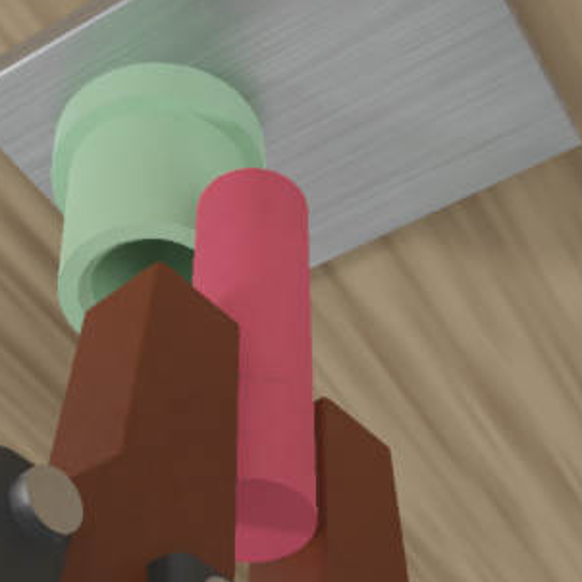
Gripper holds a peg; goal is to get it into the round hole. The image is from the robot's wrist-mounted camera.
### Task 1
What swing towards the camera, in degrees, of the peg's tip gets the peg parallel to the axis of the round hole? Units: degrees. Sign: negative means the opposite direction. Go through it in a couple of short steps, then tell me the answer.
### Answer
If it were straight, the peg would be seen about 41° from end-on
It's seen about 39° from end-on
Its rear end leans 41 - 39 = 2° towards the camera, so its tip points away from the camera
So: +2

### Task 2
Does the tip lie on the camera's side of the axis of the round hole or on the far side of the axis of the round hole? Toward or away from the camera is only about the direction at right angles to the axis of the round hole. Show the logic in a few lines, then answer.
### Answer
Tip at (252, 212), round hole at (154, 295)
Gap along the axis ≈ 0.3 mm
Pushed straight in, it lands at (252, 210)
Its miss has a component of 86.0 px towards the camera
Scale that way ≈ 7.37 px/mm
Offset = 86.0 / 7.37 = 11.7 mm
So: camera's side

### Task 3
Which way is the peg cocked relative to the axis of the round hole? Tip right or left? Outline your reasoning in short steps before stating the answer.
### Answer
Tip at (252, 212)
30 mm back along its center line: (249, 443)
If it were straight, that would be at (259, 448)
The difference has a component of 9.8 px left
At about 11.92 px/mm, that's 9.8 / 11.92 = 0.8 mm
Its rear end leans asin(0.8 / 30) = 2° that way, so its tip points right
So: right

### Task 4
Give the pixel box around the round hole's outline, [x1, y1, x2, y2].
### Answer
[90, 247, 218, 340]

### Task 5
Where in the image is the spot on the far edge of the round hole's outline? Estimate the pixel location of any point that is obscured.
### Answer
(155, 340)

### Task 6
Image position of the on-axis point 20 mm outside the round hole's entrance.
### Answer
(149, 442)

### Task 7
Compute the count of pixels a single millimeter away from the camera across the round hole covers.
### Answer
6.9

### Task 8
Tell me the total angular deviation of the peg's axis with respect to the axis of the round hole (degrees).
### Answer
2°
